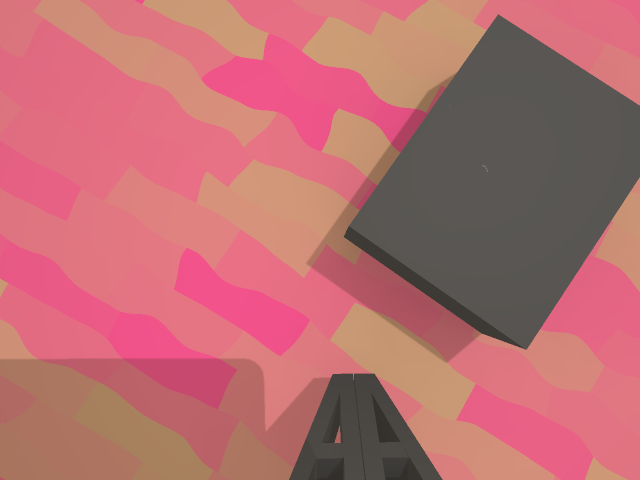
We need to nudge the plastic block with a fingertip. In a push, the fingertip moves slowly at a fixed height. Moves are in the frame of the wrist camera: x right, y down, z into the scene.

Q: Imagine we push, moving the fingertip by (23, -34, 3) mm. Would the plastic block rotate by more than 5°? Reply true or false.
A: false
